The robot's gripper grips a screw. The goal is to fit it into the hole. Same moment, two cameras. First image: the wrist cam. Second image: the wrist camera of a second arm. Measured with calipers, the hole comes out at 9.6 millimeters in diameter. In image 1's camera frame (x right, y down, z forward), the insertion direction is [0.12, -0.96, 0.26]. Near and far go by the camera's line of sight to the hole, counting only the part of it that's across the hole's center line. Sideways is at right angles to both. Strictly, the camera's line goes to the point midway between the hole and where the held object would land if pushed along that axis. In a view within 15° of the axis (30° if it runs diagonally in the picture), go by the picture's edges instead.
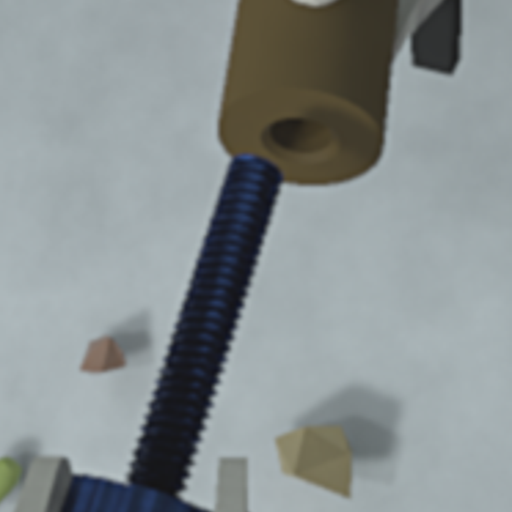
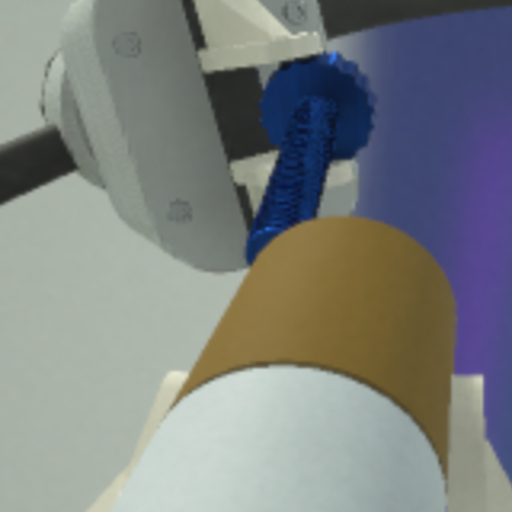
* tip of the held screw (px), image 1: (257, 170)
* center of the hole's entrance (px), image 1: (300, 142)
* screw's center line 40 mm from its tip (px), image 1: (166, 449)
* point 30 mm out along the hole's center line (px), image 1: (275, 327)
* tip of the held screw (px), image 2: (274, 257)
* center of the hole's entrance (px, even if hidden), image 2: (349, 317)
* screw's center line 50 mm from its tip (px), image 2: (319, 107)
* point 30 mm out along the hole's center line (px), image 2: (376, 226)
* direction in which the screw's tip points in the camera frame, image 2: [0.03, 0.57, -0.82]
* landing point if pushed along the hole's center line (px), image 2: (254, 295)
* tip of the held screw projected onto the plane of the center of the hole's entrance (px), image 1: (267, 96)
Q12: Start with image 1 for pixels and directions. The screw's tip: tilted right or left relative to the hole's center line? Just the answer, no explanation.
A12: right
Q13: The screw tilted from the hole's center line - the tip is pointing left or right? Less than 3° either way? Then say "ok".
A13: right
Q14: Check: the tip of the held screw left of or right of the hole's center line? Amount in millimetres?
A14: left, 5.5 mm
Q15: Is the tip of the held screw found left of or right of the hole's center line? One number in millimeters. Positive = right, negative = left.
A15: -5.5
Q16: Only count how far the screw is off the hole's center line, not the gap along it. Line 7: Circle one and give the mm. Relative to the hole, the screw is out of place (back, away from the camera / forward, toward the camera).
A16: Forward, toward the camera, 9.8 mm
